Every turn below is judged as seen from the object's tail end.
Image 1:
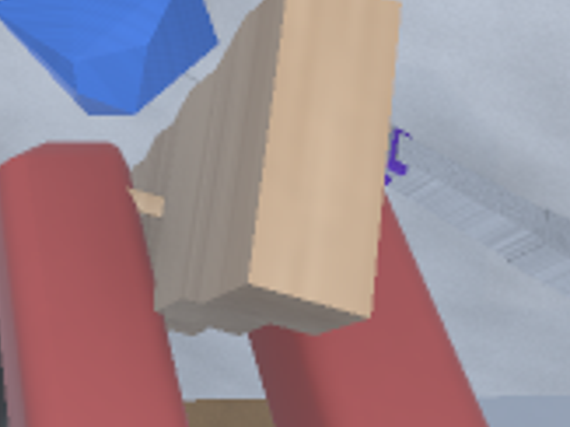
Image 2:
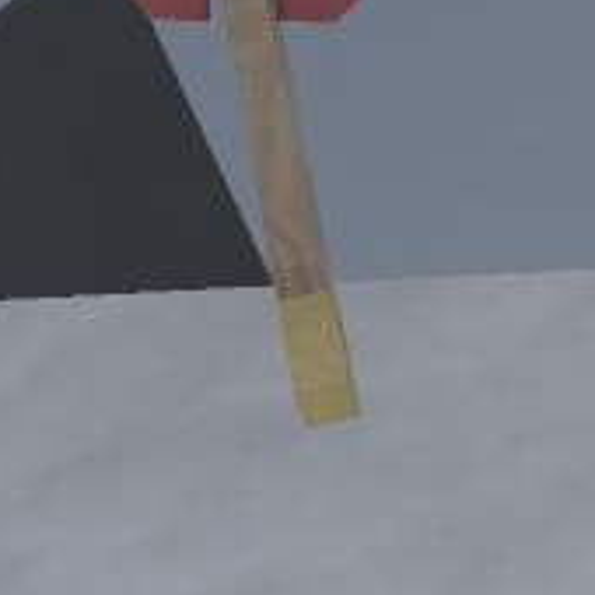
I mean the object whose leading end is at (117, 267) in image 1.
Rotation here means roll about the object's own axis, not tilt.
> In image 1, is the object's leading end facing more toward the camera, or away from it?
Away

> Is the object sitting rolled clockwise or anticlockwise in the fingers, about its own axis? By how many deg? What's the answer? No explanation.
15 degrees clockwise
